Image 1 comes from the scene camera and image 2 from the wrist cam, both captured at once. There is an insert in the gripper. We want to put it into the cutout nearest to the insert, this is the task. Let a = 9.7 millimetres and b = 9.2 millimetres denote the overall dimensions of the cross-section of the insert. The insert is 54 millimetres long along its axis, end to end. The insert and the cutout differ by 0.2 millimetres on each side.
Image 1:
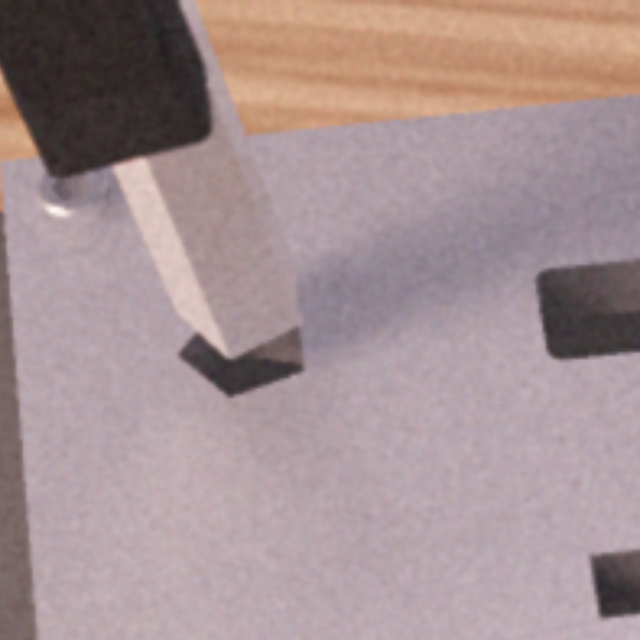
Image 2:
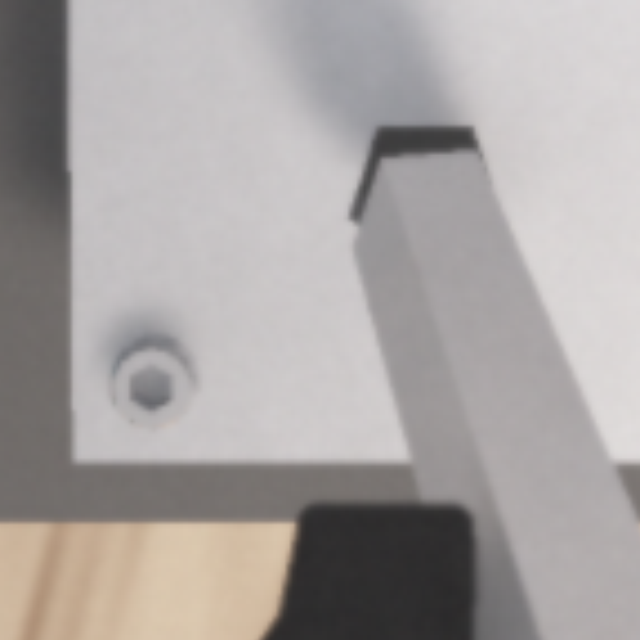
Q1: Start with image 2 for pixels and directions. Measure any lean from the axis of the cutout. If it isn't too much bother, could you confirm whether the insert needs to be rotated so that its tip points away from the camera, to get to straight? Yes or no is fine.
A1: Yes

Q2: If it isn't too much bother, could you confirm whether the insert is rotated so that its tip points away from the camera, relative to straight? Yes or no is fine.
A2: No

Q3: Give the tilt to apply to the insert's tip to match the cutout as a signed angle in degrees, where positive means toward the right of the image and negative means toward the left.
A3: +15°

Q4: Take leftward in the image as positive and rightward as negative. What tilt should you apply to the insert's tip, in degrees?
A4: -15°
